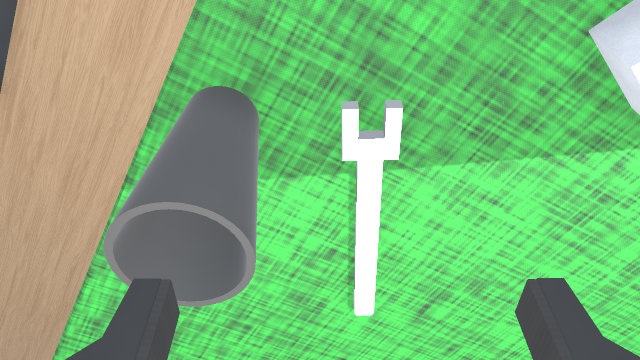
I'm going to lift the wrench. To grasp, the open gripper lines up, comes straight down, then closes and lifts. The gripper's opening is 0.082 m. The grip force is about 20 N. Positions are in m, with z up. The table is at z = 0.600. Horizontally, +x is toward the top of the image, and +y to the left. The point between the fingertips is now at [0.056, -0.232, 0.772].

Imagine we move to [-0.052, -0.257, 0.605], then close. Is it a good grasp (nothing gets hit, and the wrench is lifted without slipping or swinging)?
Yes

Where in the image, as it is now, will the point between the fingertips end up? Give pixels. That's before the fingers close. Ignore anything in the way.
[368, 197]

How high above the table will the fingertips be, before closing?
0.005 m
